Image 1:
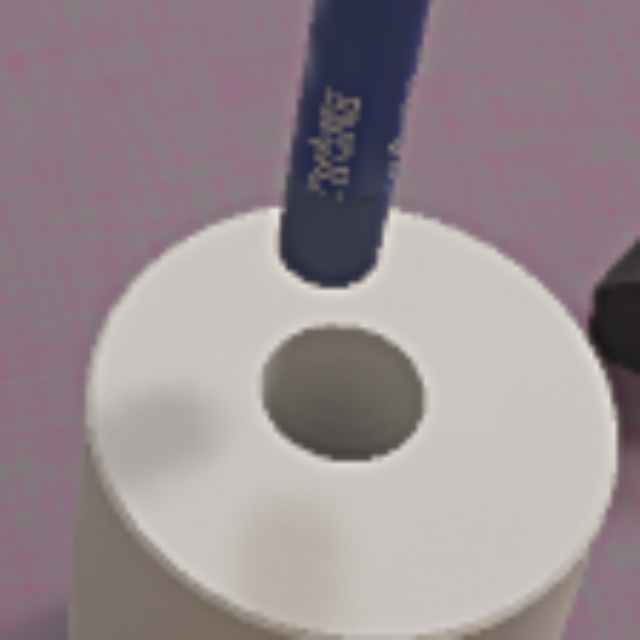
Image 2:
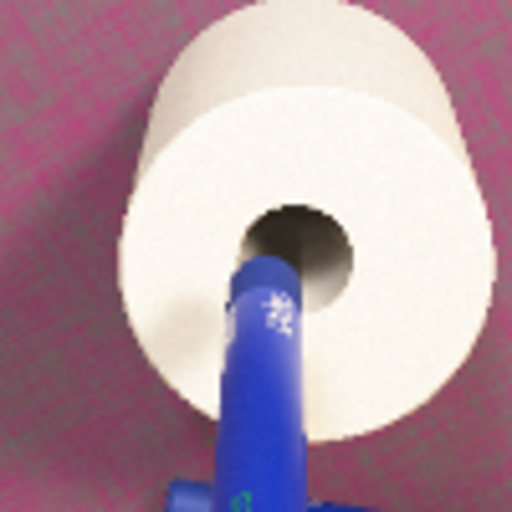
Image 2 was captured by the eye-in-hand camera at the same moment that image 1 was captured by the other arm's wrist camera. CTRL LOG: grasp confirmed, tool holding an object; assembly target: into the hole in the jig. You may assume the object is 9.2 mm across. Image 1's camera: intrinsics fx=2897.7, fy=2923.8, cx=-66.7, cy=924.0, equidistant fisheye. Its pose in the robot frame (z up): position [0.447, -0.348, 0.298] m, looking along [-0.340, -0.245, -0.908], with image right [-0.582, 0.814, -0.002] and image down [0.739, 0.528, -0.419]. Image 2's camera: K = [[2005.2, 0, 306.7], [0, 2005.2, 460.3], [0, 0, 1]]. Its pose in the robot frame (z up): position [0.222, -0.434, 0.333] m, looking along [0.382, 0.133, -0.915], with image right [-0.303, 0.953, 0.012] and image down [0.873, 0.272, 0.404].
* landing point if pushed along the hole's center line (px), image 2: (265, 247)
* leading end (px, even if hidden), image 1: (327, 254)
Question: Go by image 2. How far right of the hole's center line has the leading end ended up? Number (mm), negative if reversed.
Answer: -3.9
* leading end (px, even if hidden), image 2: (264, 288)
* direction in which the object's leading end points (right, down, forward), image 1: [0.00, 0.42, 0.91]
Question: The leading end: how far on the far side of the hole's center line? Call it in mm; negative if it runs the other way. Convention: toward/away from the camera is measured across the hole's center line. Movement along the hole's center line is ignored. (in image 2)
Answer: -1.9
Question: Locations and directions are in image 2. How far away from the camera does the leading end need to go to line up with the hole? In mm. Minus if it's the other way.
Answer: 1.9
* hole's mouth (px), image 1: (343, 392)
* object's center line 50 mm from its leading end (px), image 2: (261, 449)
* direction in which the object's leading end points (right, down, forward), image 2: [-0.01, -0.40, 0.91]
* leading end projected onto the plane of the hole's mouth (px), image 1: (307, 365)
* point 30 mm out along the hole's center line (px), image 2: (297, 340)
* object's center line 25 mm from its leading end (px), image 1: (360, 65)
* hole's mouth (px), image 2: (295, 261)
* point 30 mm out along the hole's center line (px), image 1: (384, 186)
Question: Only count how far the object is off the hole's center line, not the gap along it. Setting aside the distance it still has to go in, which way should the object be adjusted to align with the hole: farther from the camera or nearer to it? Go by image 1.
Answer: Nearer
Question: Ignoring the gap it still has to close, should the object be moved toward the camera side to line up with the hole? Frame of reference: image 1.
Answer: Yes
